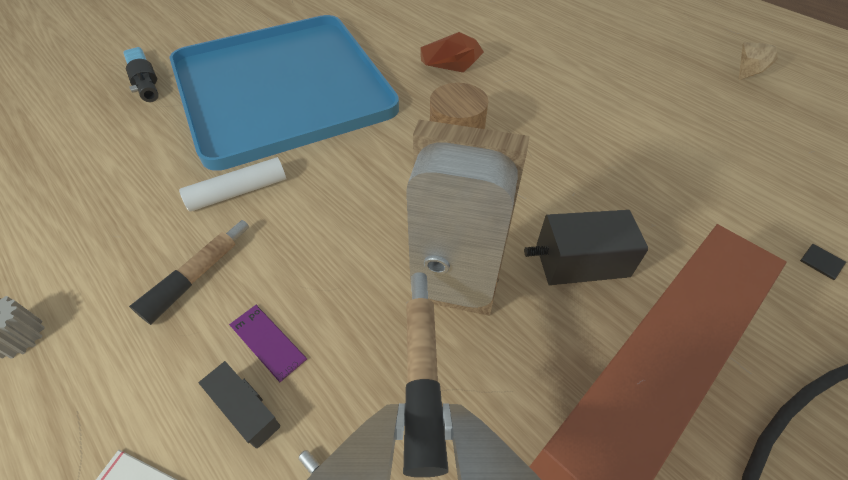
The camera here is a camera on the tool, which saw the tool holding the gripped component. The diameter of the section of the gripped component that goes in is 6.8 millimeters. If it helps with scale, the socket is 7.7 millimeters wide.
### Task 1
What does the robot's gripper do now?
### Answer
Tilt the gripped component's rear end 15° left and 3° away from the camera, pivoting on its tip. Shift the gripped component 6 mm right and 1 mm towards the camera. Then push it straight in.
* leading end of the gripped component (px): (419, 276)
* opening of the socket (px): (436, 266)
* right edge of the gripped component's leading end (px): (426, 277)
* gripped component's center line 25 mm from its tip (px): (421, 328)
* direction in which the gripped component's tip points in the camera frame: [-0.03, -0.78, 0.62]
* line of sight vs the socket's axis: 56°
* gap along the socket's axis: 6 mm
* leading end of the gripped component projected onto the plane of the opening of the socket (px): (422, 264)
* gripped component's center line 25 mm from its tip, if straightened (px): (404, 327)
